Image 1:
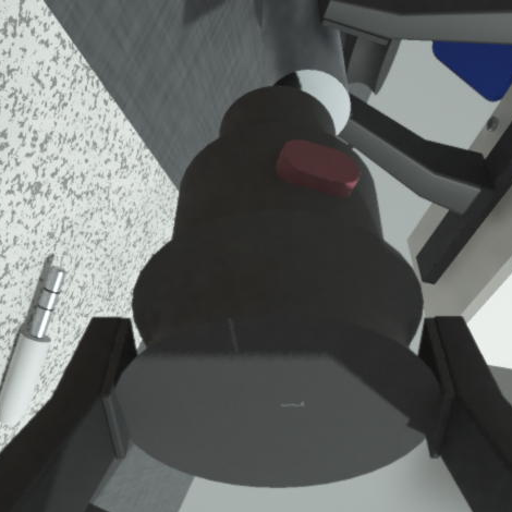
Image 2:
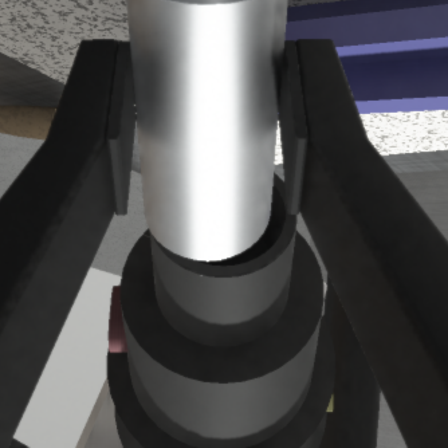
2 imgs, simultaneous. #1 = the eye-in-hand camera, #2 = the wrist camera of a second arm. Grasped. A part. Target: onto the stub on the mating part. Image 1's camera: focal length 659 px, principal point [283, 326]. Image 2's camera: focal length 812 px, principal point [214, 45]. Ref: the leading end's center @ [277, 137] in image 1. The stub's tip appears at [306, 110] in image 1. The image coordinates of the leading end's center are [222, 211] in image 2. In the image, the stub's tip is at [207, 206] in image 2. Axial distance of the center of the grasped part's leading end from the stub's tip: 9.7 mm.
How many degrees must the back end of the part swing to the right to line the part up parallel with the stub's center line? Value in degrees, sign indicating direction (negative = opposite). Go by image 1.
1
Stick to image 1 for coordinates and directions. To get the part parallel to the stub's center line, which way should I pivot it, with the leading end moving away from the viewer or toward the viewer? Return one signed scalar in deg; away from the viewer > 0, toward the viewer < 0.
0
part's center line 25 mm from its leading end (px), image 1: [277, 213]
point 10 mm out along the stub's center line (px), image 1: [308, 136]
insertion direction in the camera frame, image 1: [-0.02, -0.78, 0.62]
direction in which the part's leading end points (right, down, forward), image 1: [-0.01, -0.78, 0.63]
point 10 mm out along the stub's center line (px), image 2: [207, 242]
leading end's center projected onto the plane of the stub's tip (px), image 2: [223, 175]
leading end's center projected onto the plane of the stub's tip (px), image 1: [276, 112]
